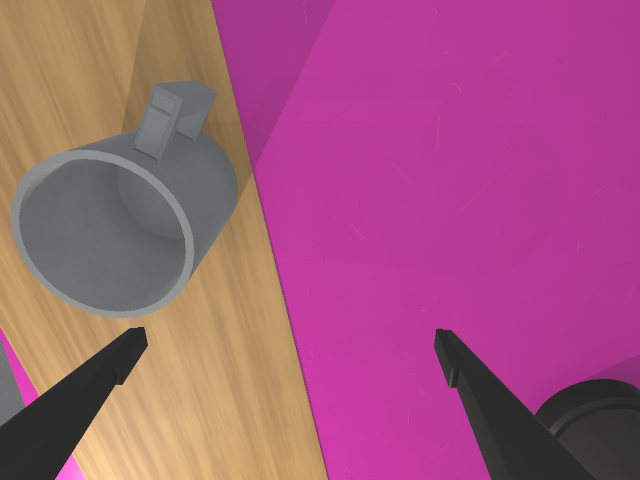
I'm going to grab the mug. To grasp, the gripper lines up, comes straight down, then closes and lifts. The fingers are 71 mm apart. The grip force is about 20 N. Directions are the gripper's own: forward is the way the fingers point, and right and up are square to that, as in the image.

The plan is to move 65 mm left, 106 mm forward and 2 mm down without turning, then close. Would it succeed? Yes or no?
Yes

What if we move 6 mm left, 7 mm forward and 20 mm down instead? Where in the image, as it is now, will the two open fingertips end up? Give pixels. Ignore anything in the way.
(148, 379) and (399, 381)

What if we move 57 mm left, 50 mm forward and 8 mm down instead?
(54, 271) and (244, 271)
